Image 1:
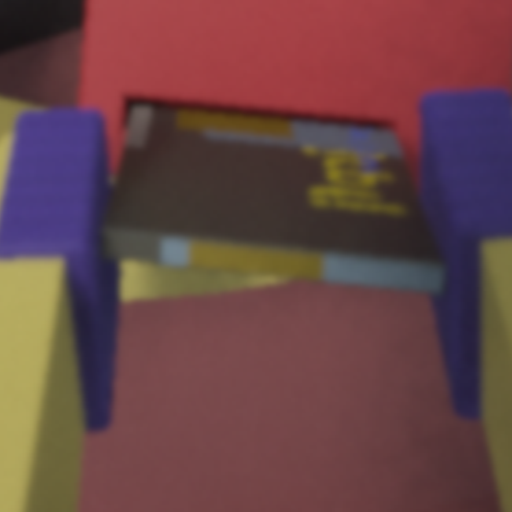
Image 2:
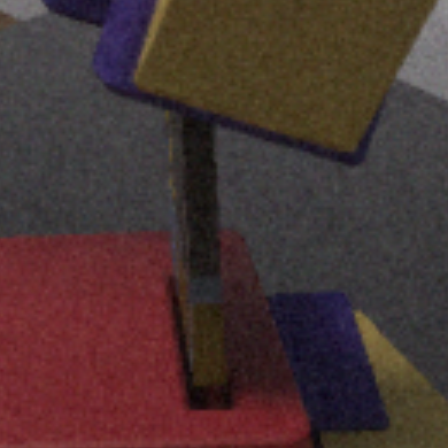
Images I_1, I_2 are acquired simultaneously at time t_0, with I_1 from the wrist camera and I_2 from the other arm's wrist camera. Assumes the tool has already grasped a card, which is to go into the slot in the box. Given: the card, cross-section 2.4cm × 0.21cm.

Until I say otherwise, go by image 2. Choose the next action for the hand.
It's lined up and straight, so push it straight in.

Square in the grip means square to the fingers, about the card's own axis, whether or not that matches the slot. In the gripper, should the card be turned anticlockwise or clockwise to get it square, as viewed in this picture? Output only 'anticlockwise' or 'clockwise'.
anticlockwise

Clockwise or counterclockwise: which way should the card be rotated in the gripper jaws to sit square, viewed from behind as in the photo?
Counterclockwise

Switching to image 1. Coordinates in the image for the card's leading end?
(262, 129)

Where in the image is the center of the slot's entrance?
(257, 126)

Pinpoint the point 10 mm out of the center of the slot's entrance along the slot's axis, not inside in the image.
(259, 160)

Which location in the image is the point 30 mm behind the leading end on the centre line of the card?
(270, 251)

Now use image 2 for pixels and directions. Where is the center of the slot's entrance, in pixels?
(197, 329)

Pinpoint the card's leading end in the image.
(195, 316)

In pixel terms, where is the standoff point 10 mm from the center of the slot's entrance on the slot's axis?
(191, 200)

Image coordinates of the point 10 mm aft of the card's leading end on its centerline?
(189, 187)

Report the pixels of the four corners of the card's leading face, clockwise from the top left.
(171, 260), (196, 259), (226, 387), (194, 388)

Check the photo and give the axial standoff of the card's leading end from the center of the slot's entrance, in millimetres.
0.9 mm

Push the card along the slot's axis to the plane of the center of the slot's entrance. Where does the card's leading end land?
(196, 327)

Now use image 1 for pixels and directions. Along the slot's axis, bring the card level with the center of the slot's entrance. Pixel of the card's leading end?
(262, 126)
